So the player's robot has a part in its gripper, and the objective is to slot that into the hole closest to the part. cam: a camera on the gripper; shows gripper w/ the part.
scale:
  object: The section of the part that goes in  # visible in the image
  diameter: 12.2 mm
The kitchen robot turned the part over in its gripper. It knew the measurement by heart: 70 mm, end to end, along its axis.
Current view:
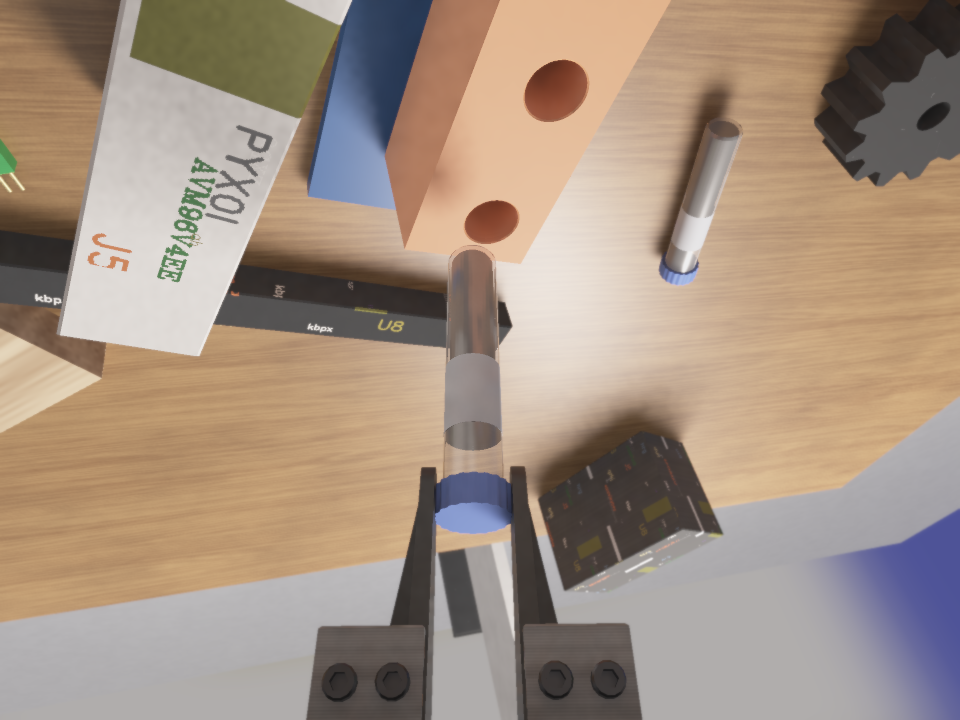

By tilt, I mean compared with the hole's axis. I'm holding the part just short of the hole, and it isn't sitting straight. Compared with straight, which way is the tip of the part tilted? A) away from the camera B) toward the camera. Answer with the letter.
A
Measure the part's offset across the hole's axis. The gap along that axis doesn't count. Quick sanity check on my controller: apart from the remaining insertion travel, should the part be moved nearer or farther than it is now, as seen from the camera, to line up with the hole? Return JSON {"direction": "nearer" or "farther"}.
{"direction": "farther"}
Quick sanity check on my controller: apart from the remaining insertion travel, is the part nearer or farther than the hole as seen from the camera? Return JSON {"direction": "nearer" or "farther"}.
{"direction": "nearer"}
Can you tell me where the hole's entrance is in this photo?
(491,222)
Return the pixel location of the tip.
(472,260)
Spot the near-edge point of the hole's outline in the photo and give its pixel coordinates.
(485,202)
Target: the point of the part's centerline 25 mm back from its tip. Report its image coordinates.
(472,336)
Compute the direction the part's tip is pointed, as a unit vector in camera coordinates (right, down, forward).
[-0.01, -0.80, 0.60]
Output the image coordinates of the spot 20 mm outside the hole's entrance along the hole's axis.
(509,276)
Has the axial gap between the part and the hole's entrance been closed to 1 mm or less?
No
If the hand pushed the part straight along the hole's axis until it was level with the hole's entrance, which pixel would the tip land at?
(462,226)
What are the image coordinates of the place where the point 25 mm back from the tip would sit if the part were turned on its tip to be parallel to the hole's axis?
(494,335)
